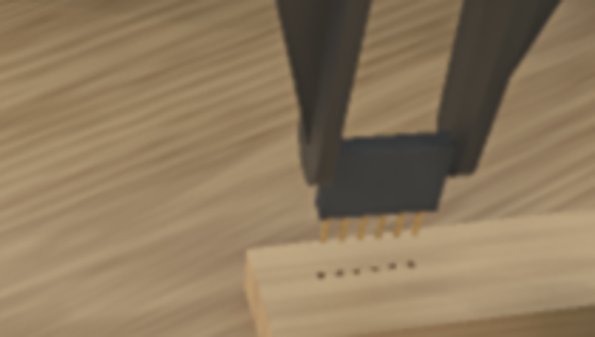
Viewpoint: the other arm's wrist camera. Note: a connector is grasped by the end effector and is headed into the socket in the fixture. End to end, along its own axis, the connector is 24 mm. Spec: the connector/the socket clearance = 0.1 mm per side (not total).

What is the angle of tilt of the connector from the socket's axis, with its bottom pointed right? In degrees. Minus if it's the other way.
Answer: -1.8

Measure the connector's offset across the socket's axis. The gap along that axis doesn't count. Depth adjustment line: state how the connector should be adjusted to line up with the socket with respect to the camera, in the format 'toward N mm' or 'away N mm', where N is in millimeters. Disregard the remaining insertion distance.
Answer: toward 1.6 mm

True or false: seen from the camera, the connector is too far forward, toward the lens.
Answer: False

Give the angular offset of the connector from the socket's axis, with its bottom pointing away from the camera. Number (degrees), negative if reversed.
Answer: 2.0

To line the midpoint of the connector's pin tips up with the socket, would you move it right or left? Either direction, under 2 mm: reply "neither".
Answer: neither
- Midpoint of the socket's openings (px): (366, 269)
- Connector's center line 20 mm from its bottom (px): (386, 160)
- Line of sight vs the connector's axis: 43.9°
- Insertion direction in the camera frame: [-0.03, 0.64, 0.77]
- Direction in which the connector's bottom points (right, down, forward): [-0.06, 0.61, 0.79]
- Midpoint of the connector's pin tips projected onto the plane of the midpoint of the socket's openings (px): (364, 262)
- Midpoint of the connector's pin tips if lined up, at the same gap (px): (371, 244)
